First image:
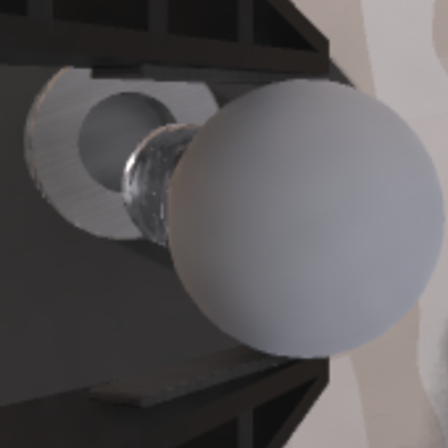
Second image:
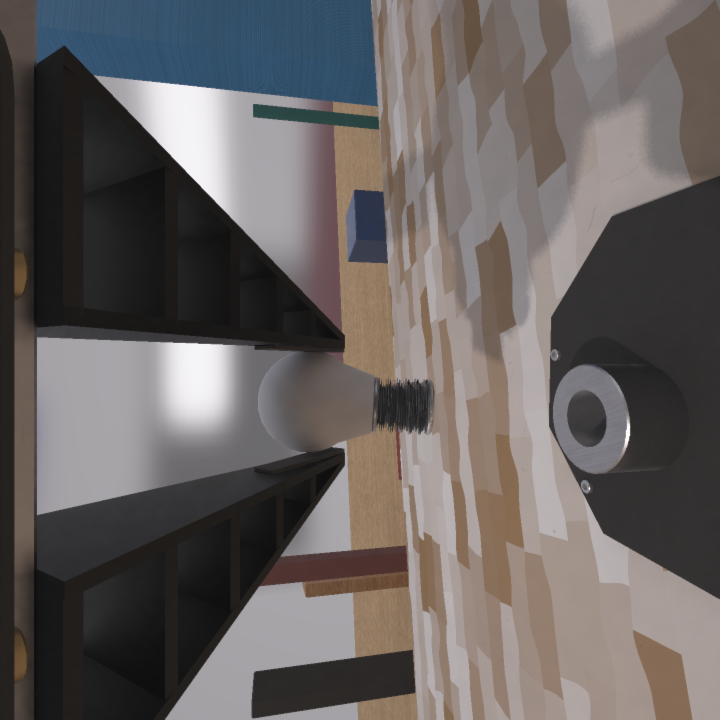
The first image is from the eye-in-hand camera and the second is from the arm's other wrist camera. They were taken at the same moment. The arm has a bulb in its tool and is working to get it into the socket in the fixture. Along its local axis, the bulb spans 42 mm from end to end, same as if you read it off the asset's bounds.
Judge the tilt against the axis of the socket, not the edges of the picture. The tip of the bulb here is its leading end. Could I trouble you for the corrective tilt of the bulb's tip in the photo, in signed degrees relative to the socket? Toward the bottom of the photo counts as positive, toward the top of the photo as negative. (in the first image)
+3.3°

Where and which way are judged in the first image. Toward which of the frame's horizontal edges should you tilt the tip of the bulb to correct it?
Toward the bottom edge

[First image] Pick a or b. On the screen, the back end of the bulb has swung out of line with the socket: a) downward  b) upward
a

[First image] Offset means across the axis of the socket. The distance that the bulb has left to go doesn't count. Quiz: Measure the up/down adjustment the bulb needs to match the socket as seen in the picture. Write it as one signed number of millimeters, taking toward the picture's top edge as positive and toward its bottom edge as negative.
+4 mm

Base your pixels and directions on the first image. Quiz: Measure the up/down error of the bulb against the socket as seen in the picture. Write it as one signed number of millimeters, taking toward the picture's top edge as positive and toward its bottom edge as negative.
-4 mm

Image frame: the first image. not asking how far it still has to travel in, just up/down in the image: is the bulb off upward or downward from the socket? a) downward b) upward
a

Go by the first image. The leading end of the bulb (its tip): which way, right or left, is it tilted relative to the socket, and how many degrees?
Left, 12.8°

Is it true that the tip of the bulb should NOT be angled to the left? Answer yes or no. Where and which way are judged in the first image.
yes

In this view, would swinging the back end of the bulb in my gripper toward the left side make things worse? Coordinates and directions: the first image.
No
